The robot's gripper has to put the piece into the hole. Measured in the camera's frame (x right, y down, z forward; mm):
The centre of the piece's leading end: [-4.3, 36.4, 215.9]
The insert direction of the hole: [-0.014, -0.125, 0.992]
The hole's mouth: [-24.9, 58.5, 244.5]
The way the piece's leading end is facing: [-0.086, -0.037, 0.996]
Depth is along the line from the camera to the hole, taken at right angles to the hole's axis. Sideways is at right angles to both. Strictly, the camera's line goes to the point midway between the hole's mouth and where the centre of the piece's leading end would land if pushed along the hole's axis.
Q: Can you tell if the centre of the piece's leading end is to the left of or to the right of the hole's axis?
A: Right
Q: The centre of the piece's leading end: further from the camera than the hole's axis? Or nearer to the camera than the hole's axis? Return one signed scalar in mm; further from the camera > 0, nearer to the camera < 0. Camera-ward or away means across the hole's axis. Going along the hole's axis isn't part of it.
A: -28
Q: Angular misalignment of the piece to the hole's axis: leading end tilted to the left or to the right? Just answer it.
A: Left
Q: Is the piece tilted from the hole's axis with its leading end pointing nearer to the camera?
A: No
